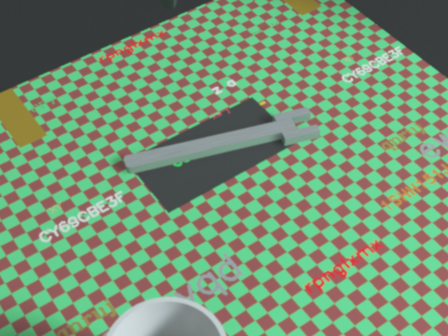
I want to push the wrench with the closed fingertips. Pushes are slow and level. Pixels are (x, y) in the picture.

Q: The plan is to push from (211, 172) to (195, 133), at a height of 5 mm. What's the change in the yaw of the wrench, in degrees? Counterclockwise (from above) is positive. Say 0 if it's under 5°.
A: -21
